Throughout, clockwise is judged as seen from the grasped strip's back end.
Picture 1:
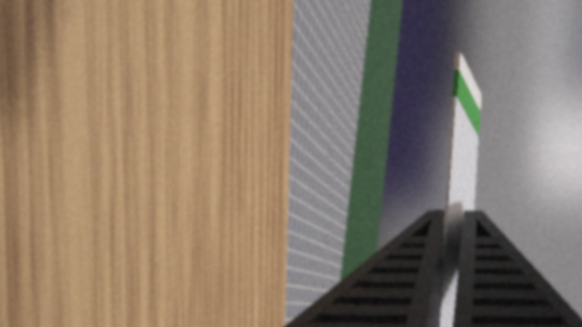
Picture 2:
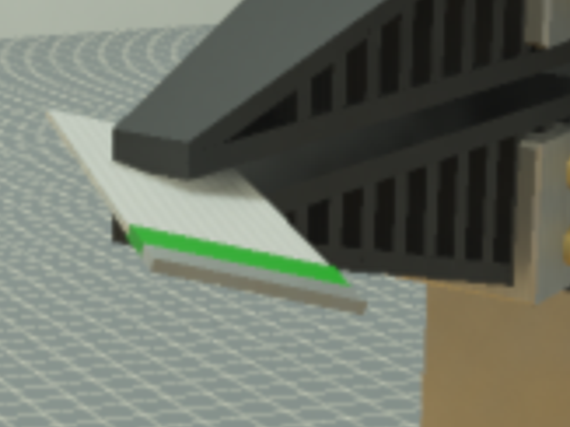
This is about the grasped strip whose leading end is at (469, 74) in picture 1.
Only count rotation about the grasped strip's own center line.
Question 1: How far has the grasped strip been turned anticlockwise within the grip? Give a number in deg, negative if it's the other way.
+14
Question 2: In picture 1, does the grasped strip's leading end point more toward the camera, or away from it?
away
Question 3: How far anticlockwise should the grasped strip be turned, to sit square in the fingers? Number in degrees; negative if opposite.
-14
